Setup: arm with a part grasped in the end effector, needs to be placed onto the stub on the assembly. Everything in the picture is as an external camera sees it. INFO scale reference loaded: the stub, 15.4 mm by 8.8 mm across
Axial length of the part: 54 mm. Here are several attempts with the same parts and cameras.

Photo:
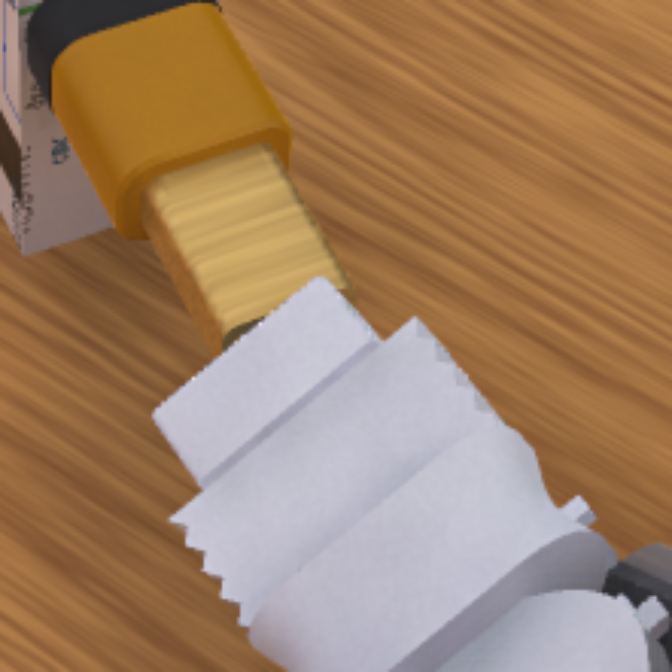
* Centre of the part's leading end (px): (260, 368)
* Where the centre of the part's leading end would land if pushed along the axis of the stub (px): (248, 345)
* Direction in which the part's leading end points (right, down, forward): [-0.50, -0.62, 0.60]

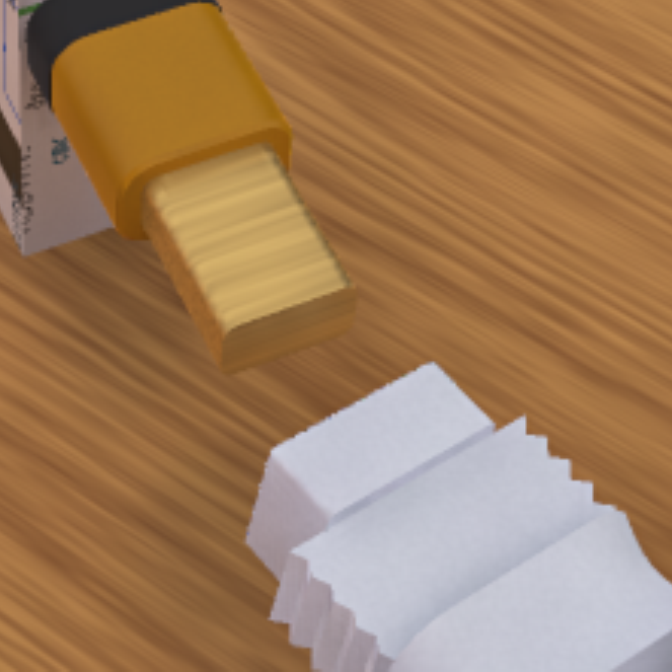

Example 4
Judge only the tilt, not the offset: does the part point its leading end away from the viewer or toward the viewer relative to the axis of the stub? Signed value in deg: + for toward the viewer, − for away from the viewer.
5
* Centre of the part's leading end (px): (338, 450)
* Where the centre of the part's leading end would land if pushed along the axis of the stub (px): (287, 358)
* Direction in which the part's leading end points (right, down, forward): [-0.60, -0.59, 0.54]

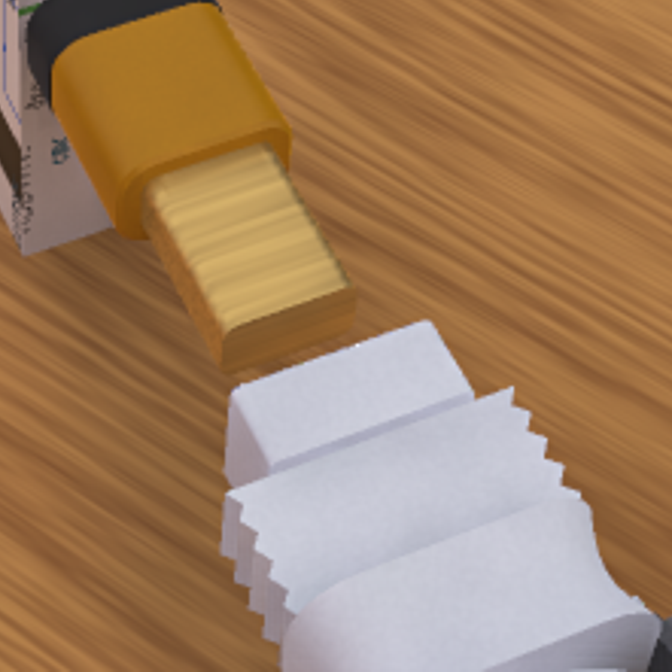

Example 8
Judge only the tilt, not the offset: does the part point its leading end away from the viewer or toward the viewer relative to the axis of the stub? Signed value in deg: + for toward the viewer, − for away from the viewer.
0
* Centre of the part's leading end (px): (325, 395)
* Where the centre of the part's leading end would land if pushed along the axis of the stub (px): (289, 331)
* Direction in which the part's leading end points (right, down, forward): [-0.39, -0.67, 0.63]
